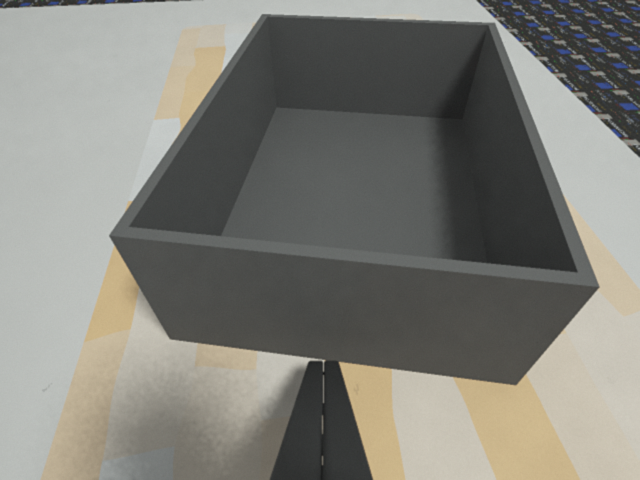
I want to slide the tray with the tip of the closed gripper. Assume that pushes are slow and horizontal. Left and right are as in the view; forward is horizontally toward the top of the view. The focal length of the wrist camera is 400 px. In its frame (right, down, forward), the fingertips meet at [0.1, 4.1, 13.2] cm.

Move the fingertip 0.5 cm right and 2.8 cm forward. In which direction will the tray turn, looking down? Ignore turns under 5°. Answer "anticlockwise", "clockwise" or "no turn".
no turn

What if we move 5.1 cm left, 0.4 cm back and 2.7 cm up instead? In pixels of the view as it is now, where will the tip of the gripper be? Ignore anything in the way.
[135, 334]

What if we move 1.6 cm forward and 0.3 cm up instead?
[323, 318]
